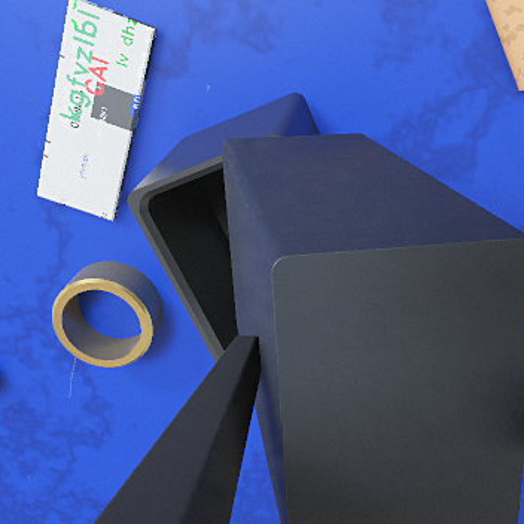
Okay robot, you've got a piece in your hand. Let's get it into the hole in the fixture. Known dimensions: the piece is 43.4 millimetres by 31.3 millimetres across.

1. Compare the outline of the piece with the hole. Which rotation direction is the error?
Clockwise
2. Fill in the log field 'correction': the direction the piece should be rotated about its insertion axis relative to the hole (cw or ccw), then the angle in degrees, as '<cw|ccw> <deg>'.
ccw 21
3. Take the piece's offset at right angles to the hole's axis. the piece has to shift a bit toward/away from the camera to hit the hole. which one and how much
away, 15 mm
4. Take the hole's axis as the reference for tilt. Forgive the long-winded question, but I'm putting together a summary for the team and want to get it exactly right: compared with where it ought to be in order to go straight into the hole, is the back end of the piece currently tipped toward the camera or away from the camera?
Toward
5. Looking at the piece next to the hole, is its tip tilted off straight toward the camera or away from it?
Its tip is tilted off away from the camera.
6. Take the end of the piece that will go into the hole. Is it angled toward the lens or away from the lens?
Away from the lens
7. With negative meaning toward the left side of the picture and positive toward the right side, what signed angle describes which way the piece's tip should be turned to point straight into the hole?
+11°
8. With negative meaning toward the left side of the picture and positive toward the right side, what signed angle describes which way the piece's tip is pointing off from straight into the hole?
-11°
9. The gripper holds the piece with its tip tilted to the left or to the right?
The tip is tilted to the left.
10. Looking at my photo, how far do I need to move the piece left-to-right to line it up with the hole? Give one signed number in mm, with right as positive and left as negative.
-9 mm
